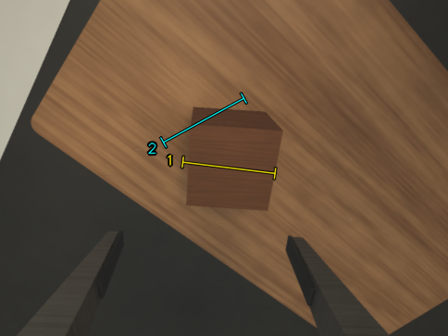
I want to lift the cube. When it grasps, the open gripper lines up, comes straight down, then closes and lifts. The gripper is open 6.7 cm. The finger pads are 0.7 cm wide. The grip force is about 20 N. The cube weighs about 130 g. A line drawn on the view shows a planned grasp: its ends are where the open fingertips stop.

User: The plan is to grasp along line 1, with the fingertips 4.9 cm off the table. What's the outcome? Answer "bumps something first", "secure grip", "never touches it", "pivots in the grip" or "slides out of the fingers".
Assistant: secure grip
